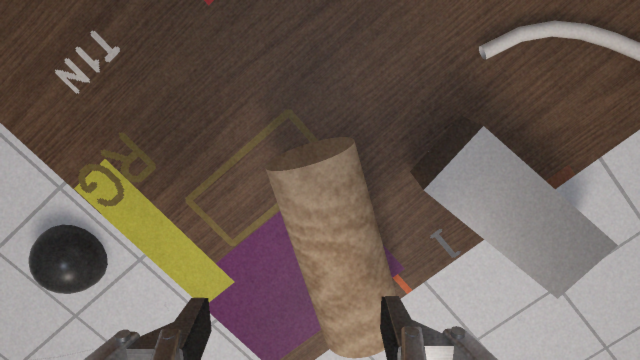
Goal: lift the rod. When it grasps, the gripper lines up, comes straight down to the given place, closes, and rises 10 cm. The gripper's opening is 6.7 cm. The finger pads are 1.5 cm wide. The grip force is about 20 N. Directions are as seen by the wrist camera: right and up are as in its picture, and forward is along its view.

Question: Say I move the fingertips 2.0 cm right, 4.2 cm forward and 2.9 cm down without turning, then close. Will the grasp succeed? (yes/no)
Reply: no

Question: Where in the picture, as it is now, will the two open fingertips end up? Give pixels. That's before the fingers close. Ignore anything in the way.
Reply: (273, 344) and (409, 343)

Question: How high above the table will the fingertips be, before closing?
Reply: 1.9 cm

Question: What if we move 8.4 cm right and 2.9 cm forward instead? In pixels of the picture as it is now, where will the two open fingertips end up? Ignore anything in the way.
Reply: (407, 294) and (552, 292)

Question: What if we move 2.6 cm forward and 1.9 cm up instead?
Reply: (225, 253) and (372, 252)

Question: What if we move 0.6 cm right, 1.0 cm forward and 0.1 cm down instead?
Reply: (232, 309) and (392, 307)

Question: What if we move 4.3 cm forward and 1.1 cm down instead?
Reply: (233, 308) and (367, 306)

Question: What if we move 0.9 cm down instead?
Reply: (209, 336) and (379, 334)
